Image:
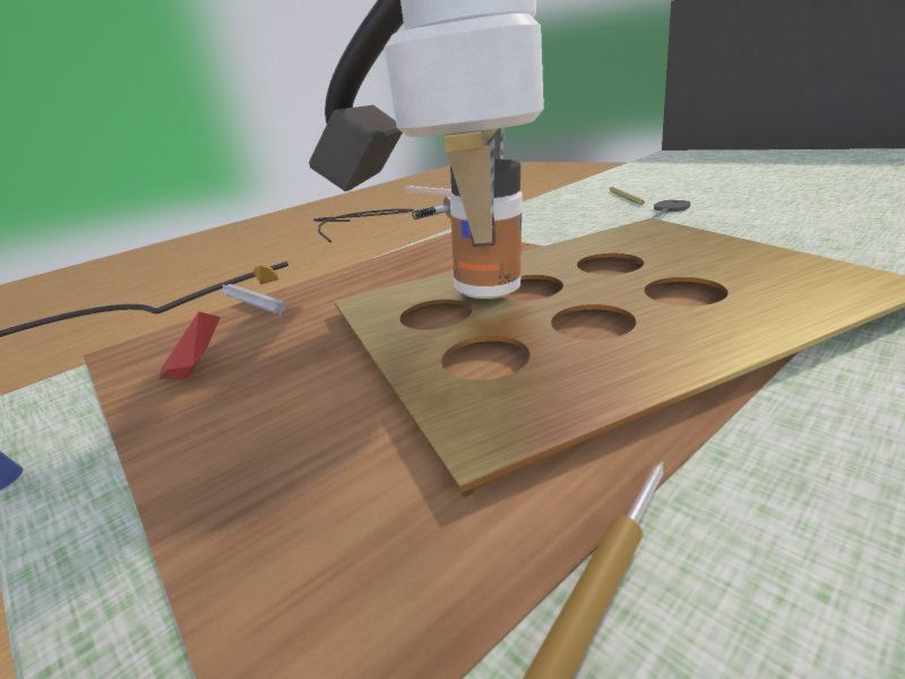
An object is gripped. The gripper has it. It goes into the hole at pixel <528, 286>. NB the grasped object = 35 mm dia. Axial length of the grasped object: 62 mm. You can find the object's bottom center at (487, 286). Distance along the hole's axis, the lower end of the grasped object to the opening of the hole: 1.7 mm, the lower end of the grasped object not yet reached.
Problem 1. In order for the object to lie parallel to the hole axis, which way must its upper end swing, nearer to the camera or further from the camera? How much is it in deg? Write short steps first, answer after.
If it were straight, the object would be seen about 69° from end-on
It's seen about 67° from end-on
Its upper end leans 69 - 67 = 2° nearer to the camera, so its bottom points further from the camera
Final answer: Further, 2°

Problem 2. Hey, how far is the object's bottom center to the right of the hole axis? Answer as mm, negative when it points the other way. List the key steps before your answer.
Bottom at (487, 286), hole at (528, 286)
Gap along the axis ≈ 1.7 mm
Pushed straight in, it lands at (487, 289)
Its miss has a component of 40.9 px to the left
Scale that way ≈ 1.9 px/mm
Offset = 40.9 / 1.9 = 21.5 mm
Final answer: -21.5

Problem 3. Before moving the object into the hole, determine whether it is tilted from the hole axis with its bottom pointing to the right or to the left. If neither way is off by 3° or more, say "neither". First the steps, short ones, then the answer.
Bottom at (487, 286)
20 mm back along its center line: (486, 250)
If it were straight, that would be at (483, 250)
The difference has a component of 2.9 px to the right
At about 1.96 px/mm, that's 2.9 / 1.96 = 1.5 mm
Its upper end leans asin(1.5 / 20) = 4° that way, so its bottom points to the left
Final answer: Left
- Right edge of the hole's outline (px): (563, 283)
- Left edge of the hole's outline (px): (494, 289)
